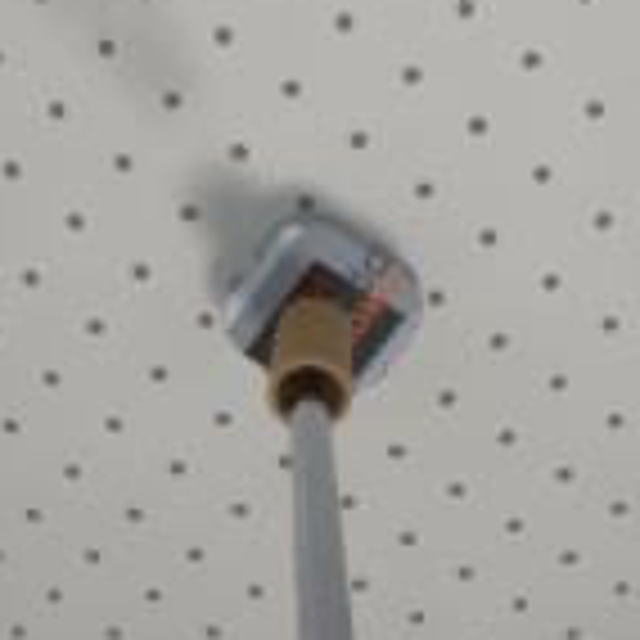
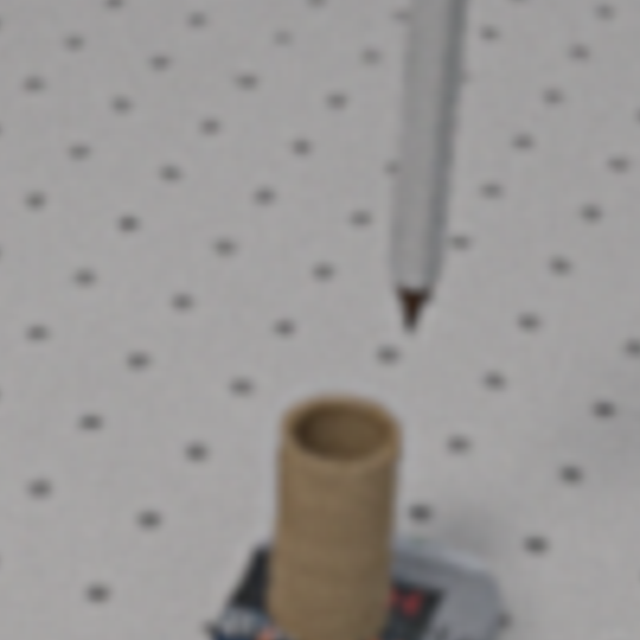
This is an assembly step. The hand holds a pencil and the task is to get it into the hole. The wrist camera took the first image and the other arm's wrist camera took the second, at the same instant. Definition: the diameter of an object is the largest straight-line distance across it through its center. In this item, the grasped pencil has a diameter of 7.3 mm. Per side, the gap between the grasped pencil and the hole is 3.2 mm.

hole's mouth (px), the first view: (309, 395)
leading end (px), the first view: (308, 391)
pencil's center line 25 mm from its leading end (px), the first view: (312, 459)
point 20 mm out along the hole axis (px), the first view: (306, 443)
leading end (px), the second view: (409, 332)
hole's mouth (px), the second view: (340, 431)
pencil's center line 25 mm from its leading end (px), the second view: (423, 178)
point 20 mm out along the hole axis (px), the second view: (348, 310)
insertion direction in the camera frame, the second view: [0.00, 0.74, 0.67]
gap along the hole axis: 15.1 mm
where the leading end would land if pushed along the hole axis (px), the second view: (401, 422)
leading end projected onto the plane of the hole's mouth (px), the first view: (310, 358)
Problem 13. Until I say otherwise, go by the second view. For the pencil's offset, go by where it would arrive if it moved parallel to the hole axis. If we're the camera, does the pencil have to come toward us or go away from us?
toward us
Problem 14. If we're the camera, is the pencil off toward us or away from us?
away from us
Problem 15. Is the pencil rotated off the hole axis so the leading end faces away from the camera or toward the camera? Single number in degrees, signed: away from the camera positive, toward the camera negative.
4.1
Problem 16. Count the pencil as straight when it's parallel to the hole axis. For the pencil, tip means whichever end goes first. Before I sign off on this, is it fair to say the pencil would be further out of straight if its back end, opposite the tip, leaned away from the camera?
No
